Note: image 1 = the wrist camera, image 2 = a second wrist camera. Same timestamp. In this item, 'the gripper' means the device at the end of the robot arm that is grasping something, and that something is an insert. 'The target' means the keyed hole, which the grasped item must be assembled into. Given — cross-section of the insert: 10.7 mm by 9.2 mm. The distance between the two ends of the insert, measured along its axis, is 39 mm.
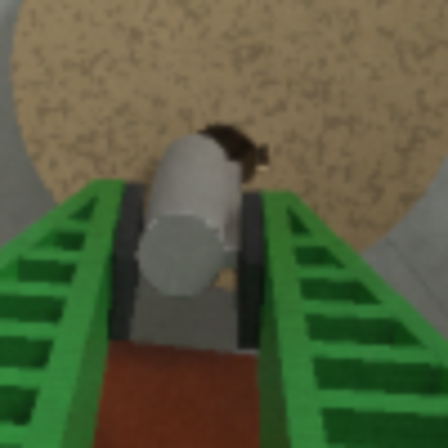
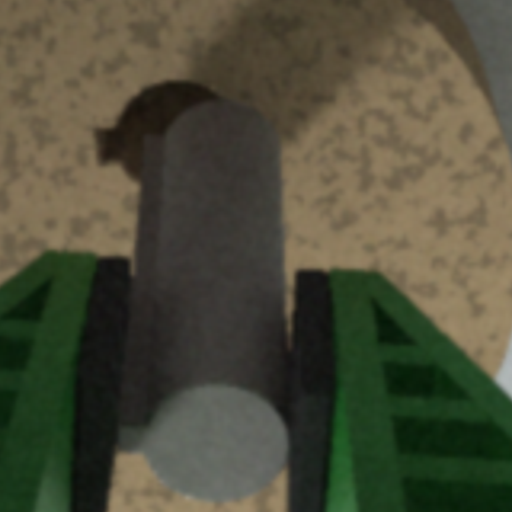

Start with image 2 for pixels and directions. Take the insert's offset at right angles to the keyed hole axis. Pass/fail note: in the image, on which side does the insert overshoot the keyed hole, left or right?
Right

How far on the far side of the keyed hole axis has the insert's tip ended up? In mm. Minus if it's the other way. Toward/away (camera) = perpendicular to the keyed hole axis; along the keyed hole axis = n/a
-0.3

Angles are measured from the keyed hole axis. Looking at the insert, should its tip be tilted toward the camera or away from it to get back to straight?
away

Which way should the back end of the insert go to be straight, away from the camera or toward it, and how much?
Toward the camera, 6 degrees.

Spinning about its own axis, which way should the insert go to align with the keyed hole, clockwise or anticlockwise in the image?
It should go anticlockwise.

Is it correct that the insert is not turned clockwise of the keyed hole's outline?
No
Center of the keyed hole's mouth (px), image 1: (220, 160)
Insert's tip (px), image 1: (193, 167)
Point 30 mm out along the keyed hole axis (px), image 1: (218, 247)
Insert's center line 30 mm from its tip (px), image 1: (183, 231)
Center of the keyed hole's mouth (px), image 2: (177, 138)
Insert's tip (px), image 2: (222, 151)
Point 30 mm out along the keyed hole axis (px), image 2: (161, 307)
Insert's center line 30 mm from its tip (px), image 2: (218, 366)
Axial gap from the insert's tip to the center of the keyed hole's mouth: 2.9 mm
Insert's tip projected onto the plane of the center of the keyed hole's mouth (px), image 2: (222, 137)
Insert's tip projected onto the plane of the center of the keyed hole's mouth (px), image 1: (194, 160)

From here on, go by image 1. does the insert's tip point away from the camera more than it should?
yes

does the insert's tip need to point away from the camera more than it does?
no
